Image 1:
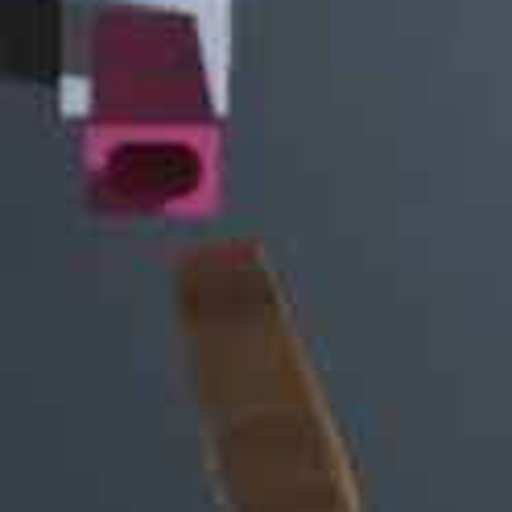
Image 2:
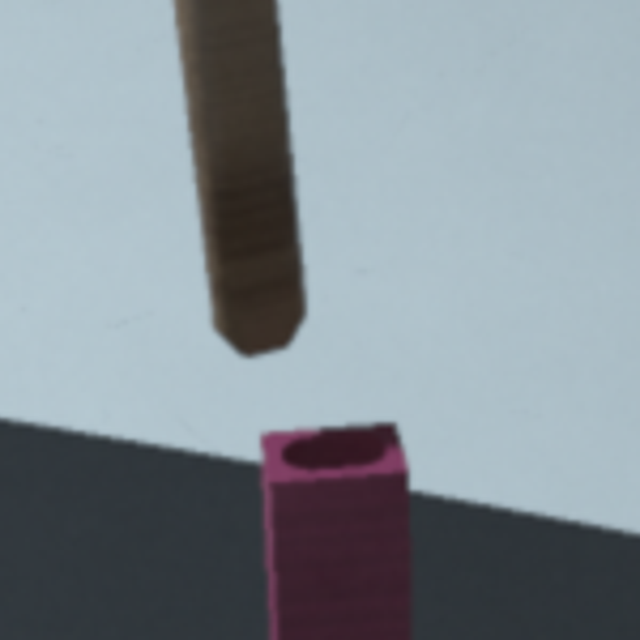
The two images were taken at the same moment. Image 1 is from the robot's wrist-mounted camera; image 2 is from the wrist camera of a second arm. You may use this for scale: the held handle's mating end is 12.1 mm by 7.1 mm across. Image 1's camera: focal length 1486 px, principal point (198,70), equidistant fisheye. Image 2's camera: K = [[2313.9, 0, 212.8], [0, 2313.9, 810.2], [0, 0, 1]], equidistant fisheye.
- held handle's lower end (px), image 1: (214,258)
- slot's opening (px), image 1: (152,170)
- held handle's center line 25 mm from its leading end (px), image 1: (239,338)
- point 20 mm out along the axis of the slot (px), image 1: (156,225)
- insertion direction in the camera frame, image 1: [-0.05, -0.26, 0.96]
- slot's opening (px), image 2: (334,451)
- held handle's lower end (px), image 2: (263,345)
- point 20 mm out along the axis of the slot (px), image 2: (329,308)
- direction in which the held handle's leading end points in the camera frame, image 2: [0.10, 0.75, 0.66]
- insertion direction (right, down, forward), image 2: [0.06, 0.77, 0.64]
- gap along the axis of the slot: 0.012 m
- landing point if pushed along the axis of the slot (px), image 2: (267,426)
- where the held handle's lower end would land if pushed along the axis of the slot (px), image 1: (209,224)
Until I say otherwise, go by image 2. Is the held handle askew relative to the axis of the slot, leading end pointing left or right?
right
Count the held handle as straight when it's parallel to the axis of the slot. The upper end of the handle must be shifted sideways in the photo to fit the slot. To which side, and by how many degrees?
Right, 3°
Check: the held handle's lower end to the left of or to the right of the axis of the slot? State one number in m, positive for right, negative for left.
-0.008
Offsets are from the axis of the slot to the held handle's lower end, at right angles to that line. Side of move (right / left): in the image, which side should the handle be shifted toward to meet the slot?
Right
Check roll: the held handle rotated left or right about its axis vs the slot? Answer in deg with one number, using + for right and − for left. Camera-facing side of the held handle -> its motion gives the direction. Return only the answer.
14
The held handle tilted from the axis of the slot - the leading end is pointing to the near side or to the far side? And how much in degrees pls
far side, 2°
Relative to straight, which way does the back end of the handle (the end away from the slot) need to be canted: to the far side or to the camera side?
Far side
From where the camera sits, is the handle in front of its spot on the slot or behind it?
behind
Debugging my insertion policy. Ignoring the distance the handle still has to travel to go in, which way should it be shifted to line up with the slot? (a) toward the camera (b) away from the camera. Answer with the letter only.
a
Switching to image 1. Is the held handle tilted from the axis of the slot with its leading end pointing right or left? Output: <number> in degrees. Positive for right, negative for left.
-3
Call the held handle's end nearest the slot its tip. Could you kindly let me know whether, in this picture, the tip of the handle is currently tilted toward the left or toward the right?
The tip is tilted toward the left.
